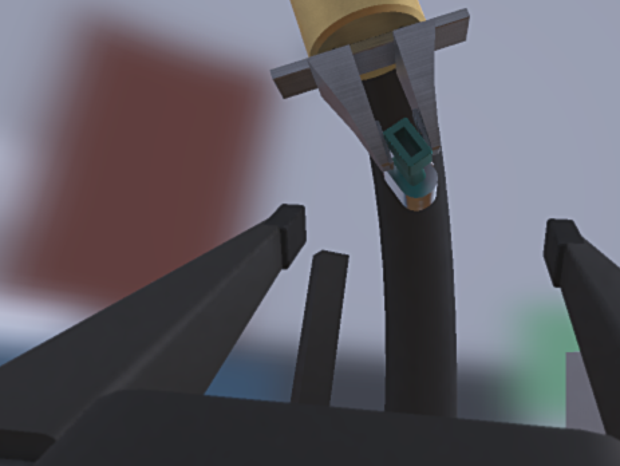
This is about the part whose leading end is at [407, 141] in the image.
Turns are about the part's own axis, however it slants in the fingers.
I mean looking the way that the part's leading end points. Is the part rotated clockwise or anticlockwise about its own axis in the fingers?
clockwise
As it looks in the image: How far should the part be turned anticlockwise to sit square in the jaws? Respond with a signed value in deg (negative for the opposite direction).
-17
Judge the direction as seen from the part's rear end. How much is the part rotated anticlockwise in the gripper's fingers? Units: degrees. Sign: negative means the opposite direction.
-17
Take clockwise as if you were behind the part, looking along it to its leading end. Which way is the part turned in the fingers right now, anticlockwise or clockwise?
clockwise
